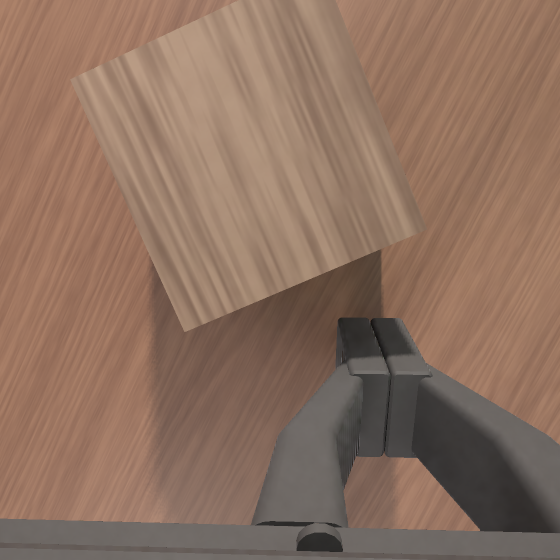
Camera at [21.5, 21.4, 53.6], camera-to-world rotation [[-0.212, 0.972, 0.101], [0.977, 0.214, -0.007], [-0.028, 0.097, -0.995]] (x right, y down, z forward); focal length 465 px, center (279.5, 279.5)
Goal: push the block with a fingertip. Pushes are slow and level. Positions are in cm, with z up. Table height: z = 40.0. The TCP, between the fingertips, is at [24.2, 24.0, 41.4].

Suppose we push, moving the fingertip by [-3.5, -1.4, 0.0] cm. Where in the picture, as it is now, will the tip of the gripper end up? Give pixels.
[346, 213]

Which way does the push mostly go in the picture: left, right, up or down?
up

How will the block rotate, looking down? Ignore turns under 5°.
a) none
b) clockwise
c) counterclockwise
c

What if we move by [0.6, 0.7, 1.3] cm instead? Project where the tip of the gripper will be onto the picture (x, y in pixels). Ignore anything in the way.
[399, 398]
